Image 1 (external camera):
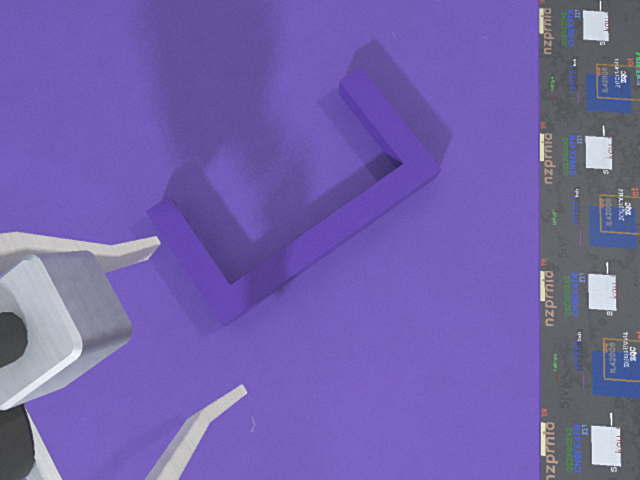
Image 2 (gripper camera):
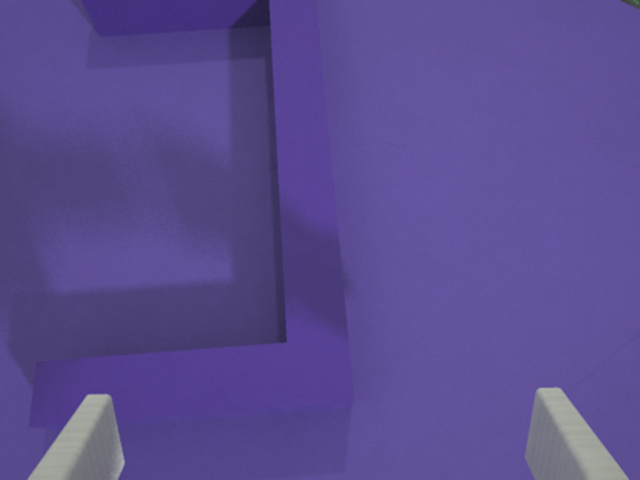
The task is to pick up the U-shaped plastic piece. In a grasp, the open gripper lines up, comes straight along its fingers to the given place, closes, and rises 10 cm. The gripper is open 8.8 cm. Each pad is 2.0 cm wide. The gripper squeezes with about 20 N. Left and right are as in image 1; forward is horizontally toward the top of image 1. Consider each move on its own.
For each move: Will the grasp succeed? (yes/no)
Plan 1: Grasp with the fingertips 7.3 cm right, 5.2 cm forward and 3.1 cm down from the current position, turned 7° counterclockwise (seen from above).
yes
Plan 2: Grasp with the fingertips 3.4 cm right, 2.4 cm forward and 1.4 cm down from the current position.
no
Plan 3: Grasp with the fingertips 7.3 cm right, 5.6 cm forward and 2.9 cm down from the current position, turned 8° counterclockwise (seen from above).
yes
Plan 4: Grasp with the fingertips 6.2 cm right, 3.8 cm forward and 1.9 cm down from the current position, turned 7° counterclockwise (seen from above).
no
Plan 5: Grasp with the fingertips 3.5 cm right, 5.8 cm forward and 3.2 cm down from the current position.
yes
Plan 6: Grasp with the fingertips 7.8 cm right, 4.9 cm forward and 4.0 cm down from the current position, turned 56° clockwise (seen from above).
no
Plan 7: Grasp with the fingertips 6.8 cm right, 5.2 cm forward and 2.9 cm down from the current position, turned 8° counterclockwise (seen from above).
yes
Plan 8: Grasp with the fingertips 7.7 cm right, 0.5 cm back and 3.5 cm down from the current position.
no
